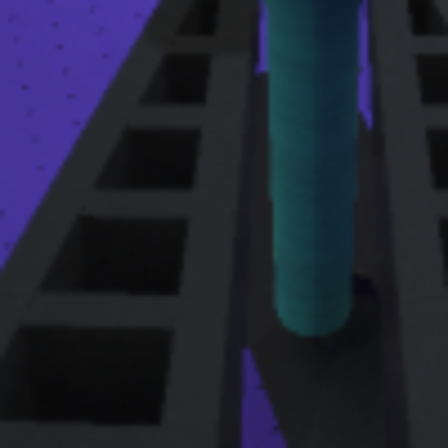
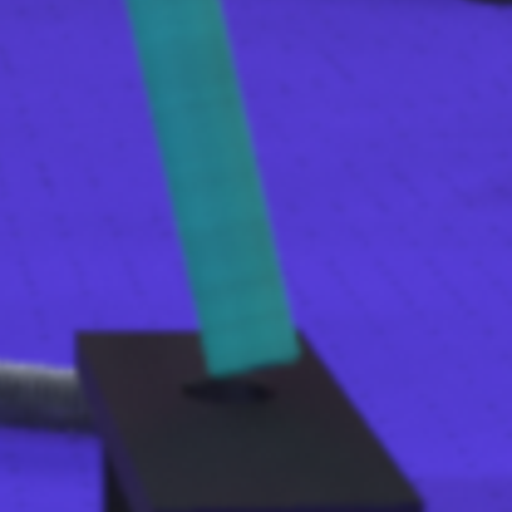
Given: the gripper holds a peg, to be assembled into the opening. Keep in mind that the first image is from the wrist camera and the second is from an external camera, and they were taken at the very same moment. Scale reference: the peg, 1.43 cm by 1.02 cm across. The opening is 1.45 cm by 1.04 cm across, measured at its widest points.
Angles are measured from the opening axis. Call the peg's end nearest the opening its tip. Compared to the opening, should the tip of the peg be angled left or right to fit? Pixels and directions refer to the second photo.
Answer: Left.

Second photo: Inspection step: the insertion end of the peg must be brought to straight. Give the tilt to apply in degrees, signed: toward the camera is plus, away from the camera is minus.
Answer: -12°

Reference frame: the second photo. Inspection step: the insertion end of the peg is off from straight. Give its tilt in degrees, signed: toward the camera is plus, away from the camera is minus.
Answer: 12°

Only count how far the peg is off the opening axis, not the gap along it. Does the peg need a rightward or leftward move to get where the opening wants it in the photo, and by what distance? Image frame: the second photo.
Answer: Leftward, 3.4 mm

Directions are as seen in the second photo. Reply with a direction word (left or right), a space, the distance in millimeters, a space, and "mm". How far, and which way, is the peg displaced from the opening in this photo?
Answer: right 3.4 mm

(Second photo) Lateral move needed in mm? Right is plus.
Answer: -3.4 mm

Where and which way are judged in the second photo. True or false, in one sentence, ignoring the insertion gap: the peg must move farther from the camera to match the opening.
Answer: True, it must move farther from the camera.
